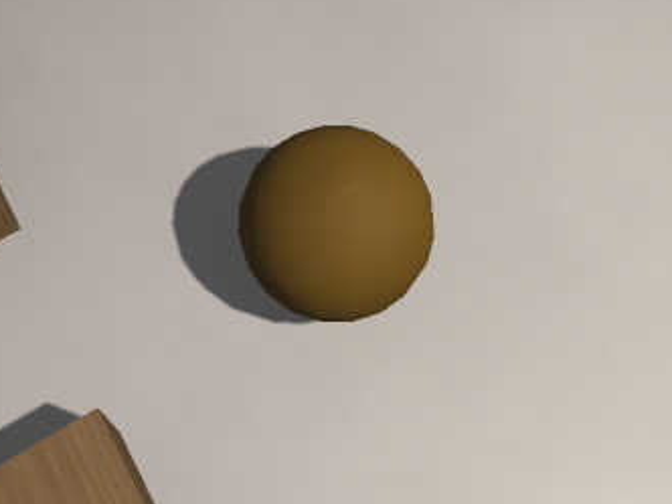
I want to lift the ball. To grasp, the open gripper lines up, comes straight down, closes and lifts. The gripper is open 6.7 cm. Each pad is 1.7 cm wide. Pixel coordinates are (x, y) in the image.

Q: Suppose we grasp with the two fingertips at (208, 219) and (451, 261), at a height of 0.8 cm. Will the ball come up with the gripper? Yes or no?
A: Yes
